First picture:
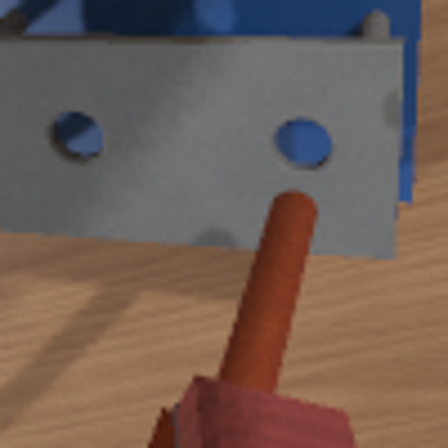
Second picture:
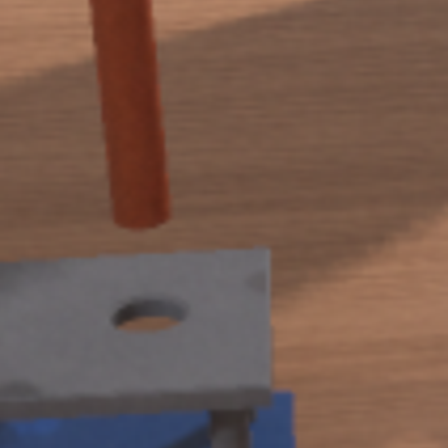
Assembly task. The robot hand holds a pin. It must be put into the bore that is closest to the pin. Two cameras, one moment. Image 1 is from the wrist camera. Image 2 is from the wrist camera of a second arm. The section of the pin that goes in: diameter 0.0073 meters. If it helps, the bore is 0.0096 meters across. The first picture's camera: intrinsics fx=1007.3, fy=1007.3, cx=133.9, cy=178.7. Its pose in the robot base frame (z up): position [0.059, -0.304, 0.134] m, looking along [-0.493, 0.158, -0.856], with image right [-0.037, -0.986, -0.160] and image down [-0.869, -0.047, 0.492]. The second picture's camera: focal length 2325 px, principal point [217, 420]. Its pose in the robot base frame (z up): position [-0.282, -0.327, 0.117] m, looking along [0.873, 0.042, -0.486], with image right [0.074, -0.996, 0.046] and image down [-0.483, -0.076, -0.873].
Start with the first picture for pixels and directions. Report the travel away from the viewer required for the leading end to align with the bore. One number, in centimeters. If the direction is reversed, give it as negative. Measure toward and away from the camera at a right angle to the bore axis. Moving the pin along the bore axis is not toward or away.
-0.30
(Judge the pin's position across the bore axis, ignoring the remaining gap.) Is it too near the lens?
No
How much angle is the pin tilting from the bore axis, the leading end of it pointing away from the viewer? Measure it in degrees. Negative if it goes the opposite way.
-1.4
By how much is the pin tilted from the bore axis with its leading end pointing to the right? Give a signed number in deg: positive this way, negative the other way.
+0.2
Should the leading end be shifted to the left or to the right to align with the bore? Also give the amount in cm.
left, 0.15 cm
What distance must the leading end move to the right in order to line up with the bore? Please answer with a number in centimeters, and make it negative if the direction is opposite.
-0.15
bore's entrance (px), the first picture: [301, 147]
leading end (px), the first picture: [293, 210]
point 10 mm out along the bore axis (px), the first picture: [293, 177]
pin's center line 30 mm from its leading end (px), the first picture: [259, 334]
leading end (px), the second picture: [142, 216]
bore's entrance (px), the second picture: [147, 312]
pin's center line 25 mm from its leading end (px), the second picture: [122, 23]
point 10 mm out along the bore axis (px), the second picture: [141, 241]
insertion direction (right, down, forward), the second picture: [0.07, 0.87, 0.48]
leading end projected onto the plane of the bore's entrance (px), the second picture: [152, 324]
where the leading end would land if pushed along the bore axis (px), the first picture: [306, 164]
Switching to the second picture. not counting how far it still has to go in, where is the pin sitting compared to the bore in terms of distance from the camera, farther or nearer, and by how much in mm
nearer, 3.3 mm
